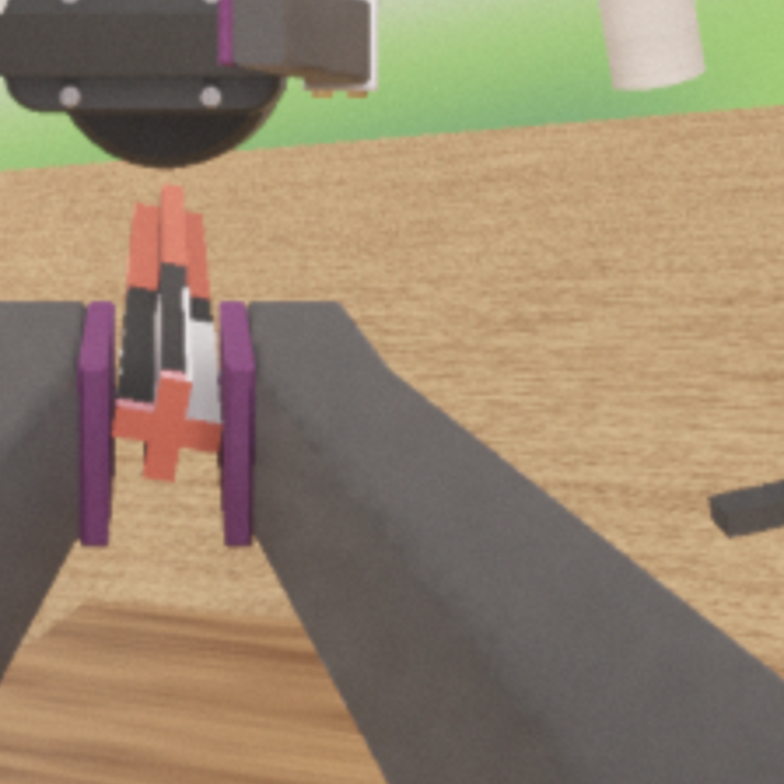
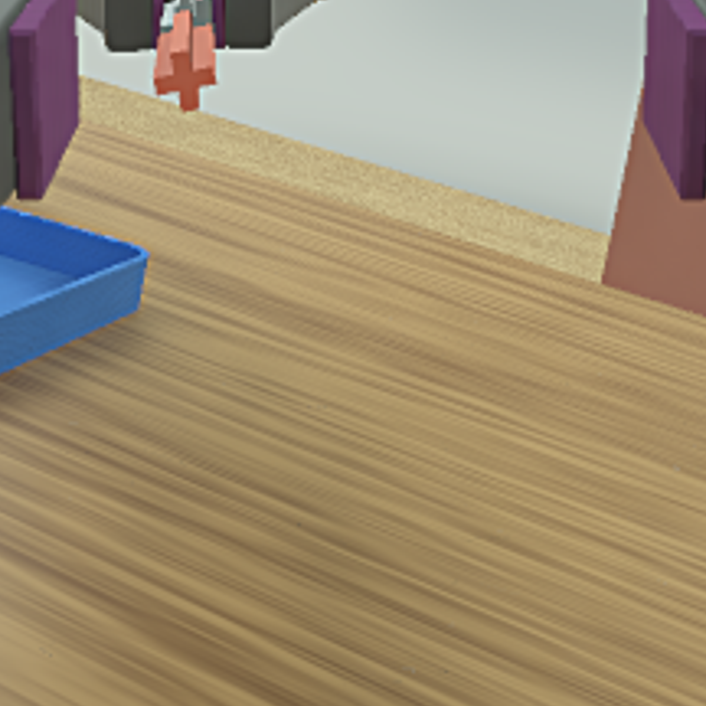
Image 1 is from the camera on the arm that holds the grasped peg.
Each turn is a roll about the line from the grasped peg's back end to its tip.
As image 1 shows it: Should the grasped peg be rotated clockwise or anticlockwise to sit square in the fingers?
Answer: anticlockwise
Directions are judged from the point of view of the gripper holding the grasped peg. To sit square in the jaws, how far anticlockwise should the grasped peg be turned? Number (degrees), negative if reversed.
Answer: 10
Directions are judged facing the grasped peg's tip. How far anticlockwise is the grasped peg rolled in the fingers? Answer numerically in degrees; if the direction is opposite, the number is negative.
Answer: 10
